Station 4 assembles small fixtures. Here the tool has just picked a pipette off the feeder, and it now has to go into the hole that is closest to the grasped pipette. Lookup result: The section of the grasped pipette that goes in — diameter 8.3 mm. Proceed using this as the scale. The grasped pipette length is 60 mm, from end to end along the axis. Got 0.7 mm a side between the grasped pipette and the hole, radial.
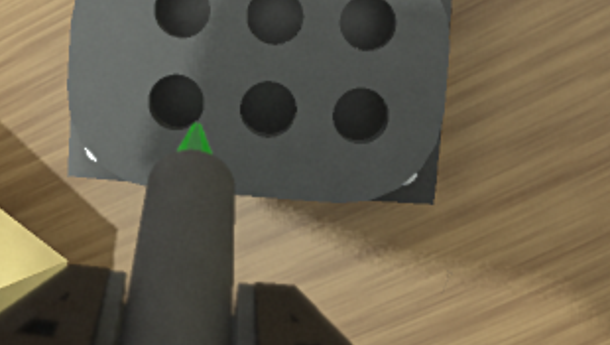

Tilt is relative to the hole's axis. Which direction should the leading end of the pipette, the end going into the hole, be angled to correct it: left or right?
right
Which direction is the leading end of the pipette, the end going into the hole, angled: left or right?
left
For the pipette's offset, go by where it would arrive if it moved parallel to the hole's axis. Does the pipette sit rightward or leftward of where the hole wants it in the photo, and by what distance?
Rightward, 5.2 mm
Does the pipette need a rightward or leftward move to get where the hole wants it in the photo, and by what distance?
Leftward, 5.2 mm
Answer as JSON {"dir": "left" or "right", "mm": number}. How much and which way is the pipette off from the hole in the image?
{"dir": "right", "mm": 5.2}
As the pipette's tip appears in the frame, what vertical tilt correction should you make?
Tip tilted down
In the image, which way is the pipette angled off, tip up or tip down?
Tip up
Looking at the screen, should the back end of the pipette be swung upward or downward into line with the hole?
upward
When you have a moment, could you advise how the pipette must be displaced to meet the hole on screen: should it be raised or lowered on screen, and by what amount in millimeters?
Raised, 1.8 mm
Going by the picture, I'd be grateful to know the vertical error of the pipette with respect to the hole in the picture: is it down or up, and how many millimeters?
Down, 1.8 mm
